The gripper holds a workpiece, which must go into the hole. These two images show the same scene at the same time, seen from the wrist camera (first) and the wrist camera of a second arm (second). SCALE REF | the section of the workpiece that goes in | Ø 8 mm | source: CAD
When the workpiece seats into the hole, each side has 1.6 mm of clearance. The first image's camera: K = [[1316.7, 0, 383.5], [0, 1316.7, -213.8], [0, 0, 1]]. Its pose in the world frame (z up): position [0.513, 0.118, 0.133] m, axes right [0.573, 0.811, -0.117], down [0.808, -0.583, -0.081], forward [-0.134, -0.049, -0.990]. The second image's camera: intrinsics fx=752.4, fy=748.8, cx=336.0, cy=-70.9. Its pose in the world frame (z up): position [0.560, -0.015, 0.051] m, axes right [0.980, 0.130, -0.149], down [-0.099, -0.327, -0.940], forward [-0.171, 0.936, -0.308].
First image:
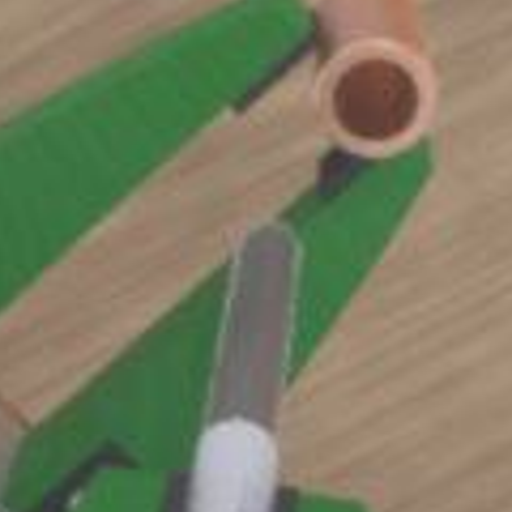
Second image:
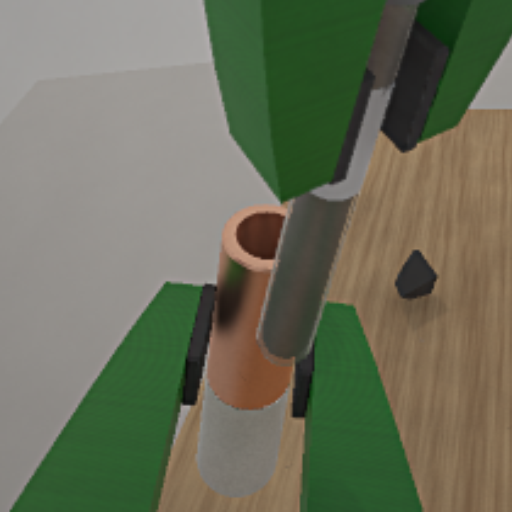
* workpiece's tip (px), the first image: (269, 243)
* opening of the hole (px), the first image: (376, 100)
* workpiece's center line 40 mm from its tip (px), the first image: (230, 502)
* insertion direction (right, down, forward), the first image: [-0.05, -0.16, 0.99]
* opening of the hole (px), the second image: (268, 234)
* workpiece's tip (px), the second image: (283, 340)
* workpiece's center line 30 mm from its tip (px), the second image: (324, 195)
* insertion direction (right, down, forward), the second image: [-0.14, 0.93, 0.34]
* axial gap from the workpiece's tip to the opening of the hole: 2 mm
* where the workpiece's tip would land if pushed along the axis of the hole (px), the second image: (281, 351)
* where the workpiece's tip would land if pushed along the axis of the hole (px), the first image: (270, 235)
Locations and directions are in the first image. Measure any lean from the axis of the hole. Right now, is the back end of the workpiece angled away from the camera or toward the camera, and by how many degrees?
Away from the camera, 8 degrees
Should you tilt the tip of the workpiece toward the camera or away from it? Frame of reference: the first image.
away
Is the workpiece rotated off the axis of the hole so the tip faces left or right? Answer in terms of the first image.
right
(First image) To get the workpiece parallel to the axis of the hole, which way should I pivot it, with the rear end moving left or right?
right
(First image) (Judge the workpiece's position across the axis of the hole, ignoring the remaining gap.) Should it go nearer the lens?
Yes
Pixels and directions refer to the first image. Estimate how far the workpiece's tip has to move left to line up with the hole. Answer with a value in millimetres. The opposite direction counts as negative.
-14
